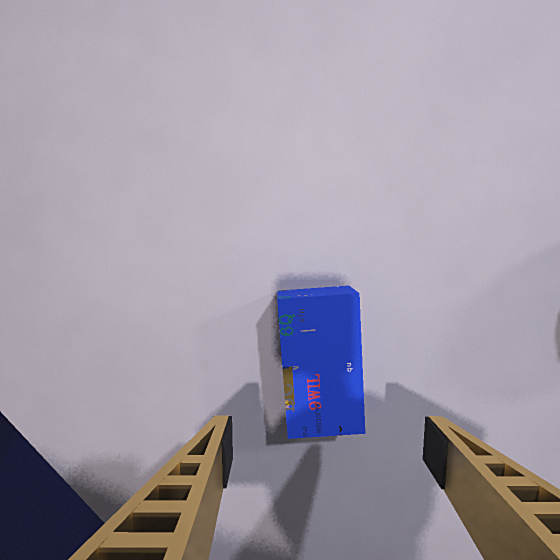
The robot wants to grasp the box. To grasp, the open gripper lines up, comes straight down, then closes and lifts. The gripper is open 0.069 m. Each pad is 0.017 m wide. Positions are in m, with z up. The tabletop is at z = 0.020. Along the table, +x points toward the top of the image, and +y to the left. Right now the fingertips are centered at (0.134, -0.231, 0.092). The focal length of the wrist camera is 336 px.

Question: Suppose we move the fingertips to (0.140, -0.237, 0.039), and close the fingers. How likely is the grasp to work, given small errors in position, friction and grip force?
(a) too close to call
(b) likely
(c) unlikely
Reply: b

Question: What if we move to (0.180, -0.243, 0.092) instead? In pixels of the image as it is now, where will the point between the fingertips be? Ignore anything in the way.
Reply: (365, 314)

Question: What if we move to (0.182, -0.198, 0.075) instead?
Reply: (240, 299)

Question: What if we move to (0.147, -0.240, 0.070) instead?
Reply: (343, 378)

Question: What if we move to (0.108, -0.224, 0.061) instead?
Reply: (302, 451)

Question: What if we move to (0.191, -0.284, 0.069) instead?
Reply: (453, 275)

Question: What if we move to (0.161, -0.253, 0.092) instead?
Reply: (392, 368)

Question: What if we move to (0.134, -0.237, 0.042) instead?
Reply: (325, 378)
